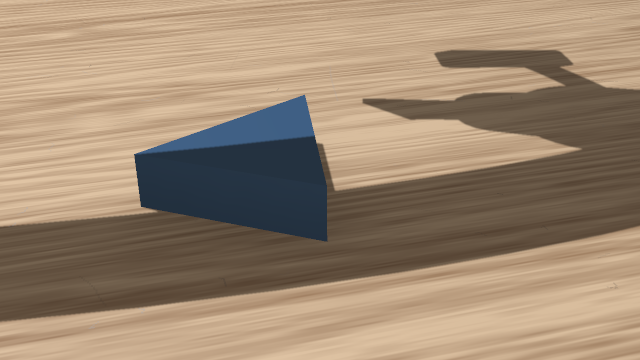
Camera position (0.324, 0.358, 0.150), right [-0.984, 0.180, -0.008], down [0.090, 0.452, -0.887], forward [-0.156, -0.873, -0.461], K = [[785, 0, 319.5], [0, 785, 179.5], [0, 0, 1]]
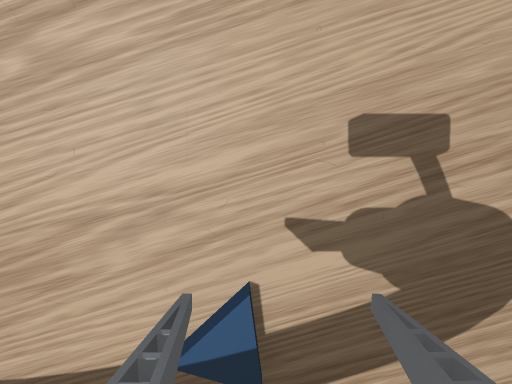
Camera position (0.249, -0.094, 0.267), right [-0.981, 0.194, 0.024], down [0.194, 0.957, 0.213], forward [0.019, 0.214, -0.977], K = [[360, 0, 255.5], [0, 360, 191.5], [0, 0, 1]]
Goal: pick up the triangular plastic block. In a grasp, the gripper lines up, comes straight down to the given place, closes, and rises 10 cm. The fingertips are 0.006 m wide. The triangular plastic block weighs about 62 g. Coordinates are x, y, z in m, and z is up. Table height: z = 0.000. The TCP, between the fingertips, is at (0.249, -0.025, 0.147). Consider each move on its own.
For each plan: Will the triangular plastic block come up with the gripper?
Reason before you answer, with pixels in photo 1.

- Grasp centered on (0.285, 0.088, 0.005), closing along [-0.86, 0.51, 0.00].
Open fingertips: (222, 173) and (378, 199)
Their height above the table: 0.005 m
Way in: a finger hits the triangular plastic block at (215, 131).
Answer: No

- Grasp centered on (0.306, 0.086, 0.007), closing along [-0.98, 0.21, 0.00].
Open fingertips: (160, 183) and (328, 184)
Their height above the table: 0.007 m
Way in: a finger hits the triangular plastic block at (145, 152).
Answer: No
